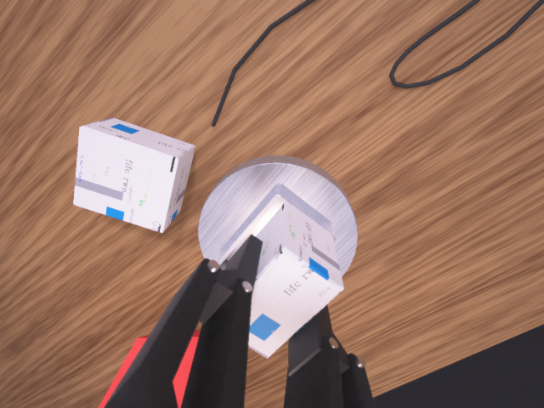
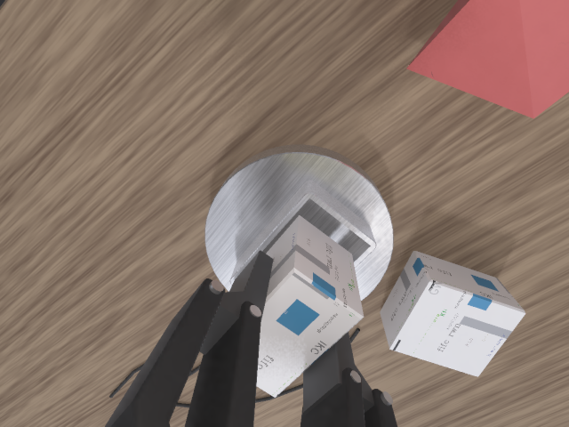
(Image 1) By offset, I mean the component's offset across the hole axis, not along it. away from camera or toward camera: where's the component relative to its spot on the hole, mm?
toward camera, 4.5 mm
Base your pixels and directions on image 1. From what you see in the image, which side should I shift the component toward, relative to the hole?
The left
